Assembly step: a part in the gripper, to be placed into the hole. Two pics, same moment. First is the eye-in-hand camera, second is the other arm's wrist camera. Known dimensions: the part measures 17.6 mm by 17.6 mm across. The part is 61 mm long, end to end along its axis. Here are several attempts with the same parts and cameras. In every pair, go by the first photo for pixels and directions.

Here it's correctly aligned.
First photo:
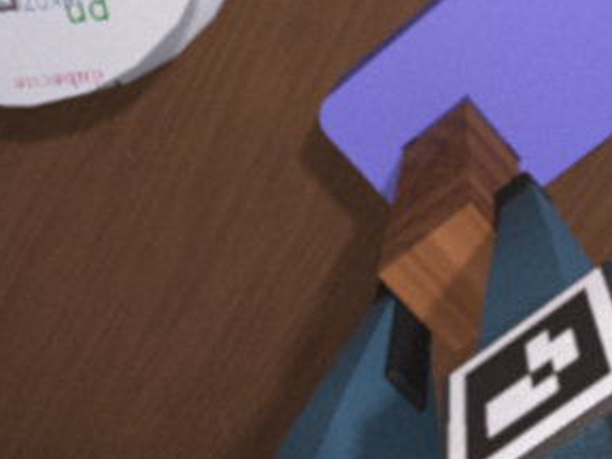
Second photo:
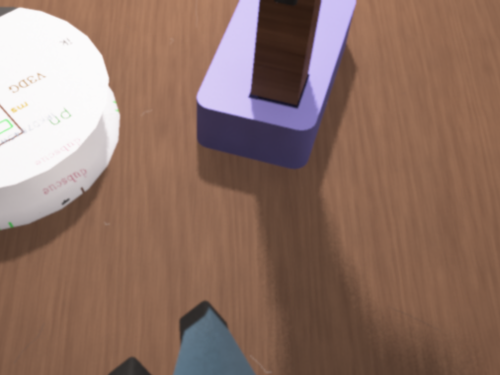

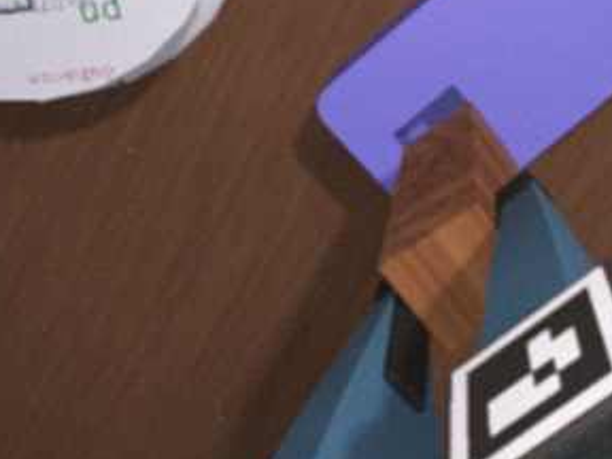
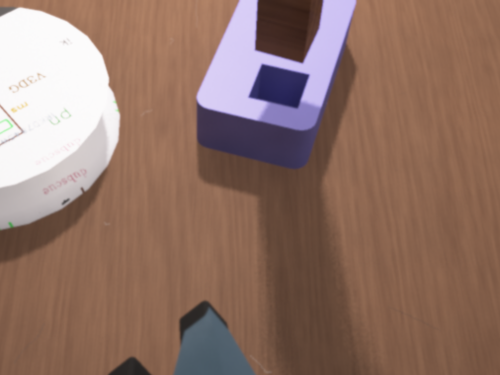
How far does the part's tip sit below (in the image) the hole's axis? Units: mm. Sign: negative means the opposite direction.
-1.2
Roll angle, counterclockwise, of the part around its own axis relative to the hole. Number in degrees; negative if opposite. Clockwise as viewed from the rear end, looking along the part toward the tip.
-5
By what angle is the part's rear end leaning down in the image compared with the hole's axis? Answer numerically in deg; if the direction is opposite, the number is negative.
2
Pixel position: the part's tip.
(461, 155)
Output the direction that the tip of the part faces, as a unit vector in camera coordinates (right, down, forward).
[-0.03, -0.33, 0.94]

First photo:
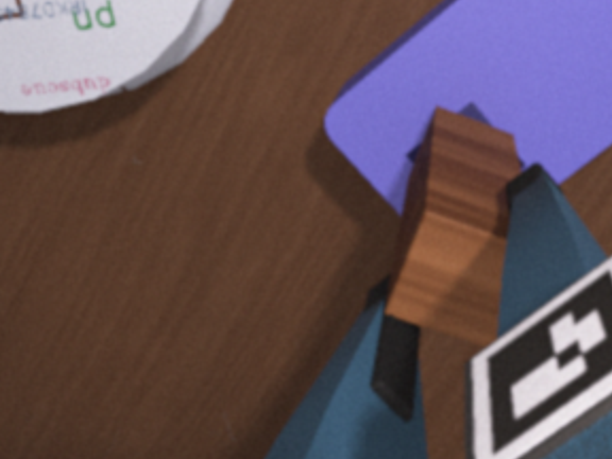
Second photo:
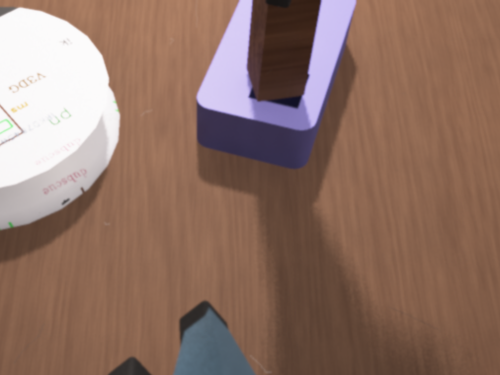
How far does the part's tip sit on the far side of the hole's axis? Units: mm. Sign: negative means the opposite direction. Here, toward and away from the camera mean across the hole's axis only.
-1.4
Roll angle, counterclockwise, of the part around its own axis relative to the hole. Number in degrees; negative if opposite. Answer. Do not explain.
29
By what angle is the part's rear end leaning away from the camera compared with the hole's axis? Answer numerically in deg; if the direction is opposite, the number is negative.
0
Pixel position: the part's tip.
(460, 156)
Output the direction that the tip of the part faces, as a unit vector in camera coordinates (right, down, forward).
[-0.03, -0.33, 0.94]

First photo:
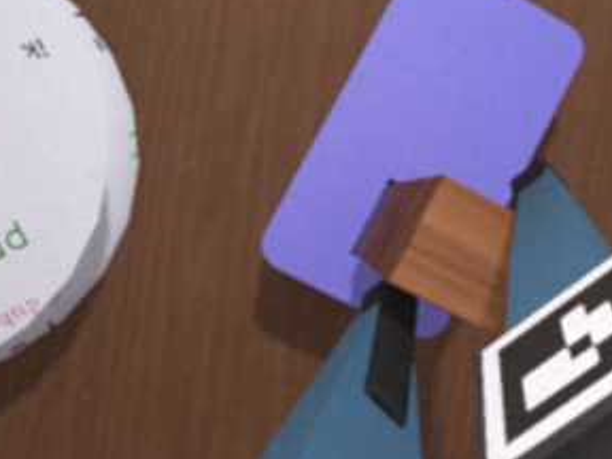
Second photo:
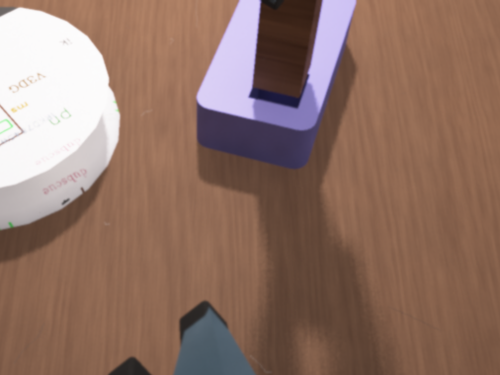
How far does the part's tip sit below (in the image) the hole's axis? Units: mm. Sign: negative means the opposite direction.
0.3
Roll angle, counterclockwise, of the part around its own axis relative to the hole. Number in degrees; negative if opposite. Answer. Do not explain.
0
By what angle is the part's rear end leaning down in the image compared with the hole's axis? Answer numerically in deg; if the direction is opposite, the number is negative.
0
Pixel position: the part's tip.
(411, 236)
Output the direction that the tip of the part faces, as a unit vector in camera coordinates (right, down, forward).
[-0.22, 0.02, 0.97]
